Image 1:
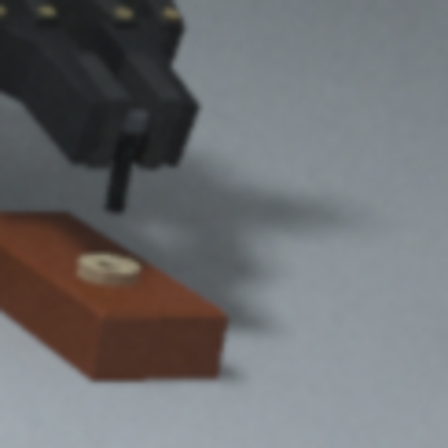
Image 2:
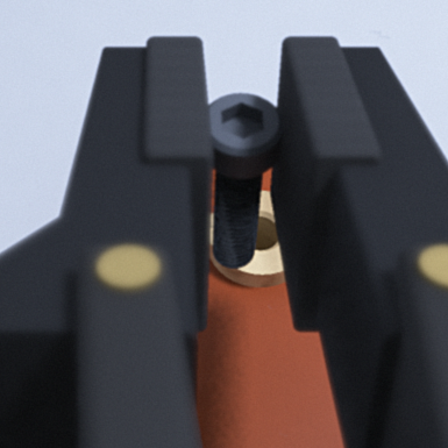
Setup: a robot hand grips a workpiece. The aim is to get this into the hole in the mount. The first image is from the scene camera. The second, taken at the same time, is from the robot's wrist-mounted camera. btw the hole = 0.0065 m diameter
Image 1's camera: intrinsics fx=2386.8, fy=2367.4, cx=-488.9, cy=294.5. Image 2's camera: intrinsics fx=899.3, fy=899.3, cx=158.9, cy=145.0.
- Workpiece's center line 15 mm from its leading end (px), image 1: [122, 158]
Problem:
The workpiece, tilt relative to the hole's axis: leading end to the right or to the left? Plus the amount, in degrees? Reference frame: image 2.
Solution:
1.3° right
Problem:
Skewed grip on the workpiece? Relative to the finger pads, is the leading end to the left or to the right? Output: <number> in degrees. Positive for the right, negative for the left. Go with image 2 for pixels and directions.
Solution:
1.7
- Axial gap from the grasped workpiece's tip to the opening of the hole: 11.2 mm
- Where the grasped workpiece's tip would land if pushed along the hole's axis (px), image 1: [107, 251]
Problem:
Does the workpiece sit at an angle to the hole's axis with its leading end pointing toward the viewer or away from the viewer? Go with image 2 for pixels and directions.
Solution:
Away
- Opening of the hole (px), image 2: [259, 230]
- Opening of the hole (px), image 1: [109, 263]
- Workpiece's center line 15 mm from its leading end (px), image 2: [237, 187]
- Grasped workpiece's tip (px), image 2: [233, 251]
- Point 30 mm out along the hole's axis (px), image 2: [279, 98]
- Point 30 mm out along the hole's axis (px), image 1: [127, 156]
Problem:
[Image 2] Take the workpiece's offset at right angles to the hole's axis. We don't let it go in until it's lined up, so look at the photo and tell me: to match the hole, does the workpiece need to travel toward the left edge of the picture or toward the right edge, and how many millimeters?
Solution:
Toward the right edge, 3.3 mm
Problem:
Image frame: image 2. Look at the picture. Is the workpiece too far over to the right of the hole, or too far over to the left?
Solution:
left
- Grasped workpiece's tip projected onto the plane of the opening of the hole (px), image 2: [228, 293]
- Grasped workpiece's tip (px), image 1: [113, 211]
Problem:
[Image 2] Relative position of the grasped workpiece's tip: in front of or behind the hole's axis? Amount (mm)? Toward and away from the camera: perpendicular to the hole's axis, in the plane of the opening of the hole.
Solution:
11.8 mm in front
